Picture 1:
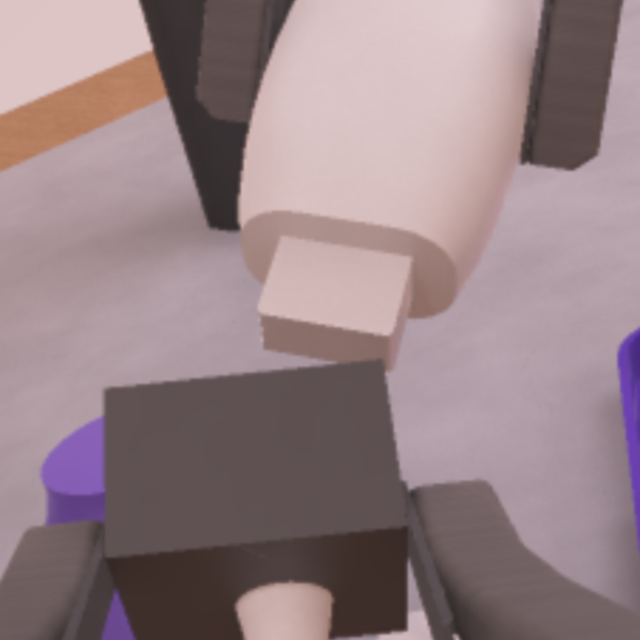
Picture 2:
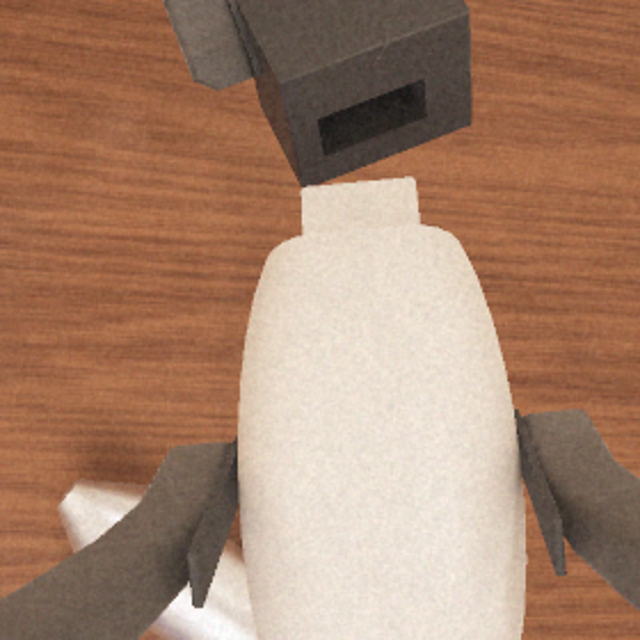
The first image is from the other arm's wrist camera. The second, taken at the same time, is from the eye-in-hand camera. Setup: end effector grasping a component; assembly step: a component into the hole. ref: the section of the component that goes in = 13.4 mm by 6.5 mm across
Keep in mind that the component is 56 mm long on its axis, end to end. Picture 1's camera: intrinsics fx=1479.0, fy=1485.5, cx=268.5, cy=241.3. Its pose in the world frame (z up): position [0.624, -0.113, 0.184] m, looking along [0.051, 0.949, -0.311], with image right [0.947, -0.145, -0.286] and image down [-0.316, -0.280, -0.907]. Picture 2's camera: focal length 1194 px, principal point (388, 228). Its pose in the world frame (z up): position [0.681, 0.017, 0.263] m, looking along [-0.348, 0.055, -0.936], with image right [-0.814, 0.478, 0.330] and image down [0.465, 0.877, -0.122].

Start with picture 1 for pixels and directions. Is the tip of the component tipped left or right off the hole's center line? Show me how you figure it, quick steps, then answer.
Tip at (324, 343)
30 mm back along its center line: (390, 119)
If it were straight, that would be at (296, 113)
The difference has a component of 92.3 px right
At about 9.18 px/mm, that's 92.3 / 9.18 = 10.1 mm
Its rear end leans asin(10.1 / 30) = 20° that way, so its tip points left
So: left
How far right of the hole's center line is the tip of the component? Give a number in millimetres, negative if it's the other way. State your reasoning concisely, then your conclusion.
Tip at (324, 343), hole at (269, 440)
Gap along the axis ≈ 10.2 mm
Pushed straight in, it lands at (336, 435)
Its miss has a component of 66.7 px right
Scale that way ≈ 10.79 px/mm
Offset = 66.7 / 10.79 = 6.2 mm
So: 6.2
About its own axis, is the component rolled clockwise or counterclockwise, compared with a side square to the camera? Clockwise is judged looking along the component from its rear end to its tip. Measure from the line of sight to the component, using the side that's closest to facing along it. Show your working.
Across its tip, its midline runs from (261, 331) to (389, 354)
Square to the camera, that would run from (262, 324) to (387, 361)
So it's rolled about 12° clockwise
So: clockwise
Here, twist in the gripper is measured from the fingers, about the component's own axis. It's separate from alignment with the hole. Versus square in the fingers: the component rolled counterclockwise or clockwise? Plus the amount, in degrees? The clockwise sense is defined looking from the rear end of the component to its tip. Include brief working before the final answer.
Across its tip, its midline runs from (261, 331) to (389, 354)
Square in the fingers, that would run from (261, 331) to (389, 354)
So it's rolled about 0°
So: 0 degrees
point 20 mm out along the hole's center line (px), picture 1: (253, 266)
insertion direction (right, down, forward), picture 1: [0.08, 0.79, -0.61]
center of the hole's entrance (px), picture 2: (373, 118)
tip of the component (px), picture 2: (360, 197)
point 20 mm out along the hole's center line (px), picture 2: (442, 237)
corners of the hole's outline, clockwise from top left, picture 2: (317, 119), (424, 78), (427, 117), (324, 156)
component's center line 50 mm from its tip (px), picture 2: (391, 624)
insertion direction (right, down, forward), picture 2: [-0.40, -0.74, 0.54]
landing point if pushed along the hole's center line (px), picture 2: (328, 137)
